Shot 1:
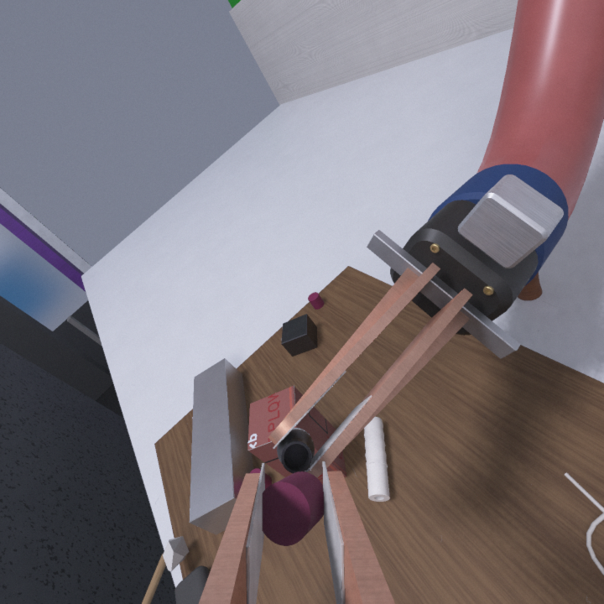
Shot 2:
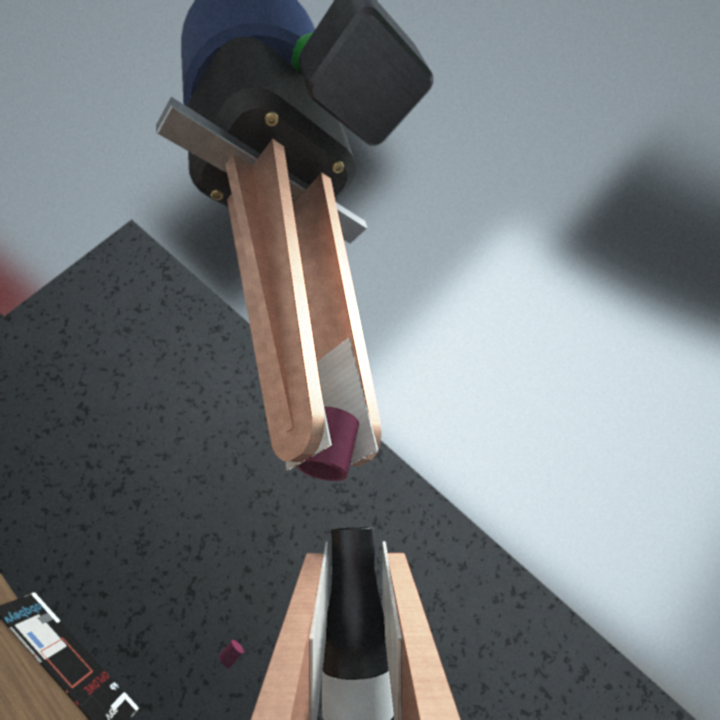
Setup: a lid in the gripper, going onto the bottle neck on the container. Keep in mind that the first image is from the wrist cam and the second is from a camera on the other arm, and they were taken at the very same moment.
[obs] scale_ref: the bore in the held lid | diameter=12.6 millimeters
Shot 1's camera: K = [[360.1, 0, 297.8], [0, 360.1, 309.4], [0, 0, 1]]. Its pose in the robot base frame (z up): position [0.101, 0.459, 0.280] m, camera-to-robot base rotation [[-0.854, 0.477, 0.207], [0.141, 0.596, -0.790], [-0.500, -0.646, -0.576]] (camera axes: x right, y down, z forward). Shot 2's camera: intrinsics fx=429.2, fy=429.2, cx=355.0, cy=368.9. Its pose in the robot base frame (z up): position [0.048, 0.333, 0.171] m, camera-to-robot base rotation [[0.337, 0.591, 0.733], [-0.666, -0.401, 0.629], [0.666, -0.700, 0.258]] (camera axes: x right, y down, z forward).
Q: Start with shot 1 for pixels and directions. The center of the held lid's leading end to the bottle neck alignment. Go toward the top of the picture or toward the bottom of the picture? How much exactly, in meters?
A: 0.0101 m up

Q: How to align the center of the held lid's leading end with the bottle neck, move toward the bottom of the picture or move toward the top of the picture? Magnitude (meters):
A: 0.0101 m up

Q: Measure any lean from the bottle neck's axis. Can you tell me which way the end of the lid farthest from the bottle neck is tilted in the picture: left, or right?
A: Left

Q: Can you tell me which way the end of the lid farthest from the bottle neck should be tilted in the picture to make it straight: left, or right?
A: Right

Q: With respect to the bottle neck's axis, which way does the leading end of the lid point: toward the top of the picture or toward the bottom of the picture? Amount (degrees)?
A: 1° up
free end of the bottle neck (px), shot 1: x=296, y=457
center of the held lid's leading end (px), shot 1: x=303, y=498
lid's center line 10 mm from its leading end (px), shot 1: x=292, y=506
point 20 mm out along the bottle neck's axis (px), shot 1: x=297, y=465
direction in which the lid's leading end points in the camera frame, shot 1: [0.34, 0.24, 0.91]
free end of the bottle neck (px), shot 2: x=352, y=528
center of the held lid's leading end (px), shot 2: x=321, y=470
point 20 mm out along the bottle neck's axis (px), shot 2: x=350, y=450
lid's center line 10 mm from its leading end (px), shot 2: x=329, y=439
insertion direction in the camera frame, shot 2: [0.04, 0.95, -0.32]
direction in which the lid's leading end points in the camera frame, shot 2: [-0.21, 0.81, -0.54]
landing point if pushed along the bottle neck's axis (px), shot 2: x=321, y=528
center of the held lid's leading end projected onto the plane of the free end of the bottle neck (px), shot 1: x=302, y=488

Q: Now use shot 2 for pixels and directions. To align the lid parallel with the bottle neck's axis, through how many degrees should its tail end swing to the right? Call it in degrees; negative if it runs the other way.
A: -14

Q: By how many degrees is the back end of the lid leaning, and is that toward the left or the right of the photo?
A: 14°, toward the right.

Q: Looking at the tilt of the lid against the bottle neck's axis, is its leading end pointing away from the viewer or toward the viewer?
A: toward

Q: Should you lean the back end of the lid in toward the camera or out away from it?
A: toward

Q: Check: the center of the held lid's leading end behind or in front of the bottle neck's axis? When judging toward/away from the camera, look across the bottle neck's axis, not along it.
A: behind

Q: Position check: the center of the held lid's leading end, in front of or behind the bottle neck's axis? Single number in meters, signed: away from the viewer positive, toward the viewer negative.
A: 0.0062
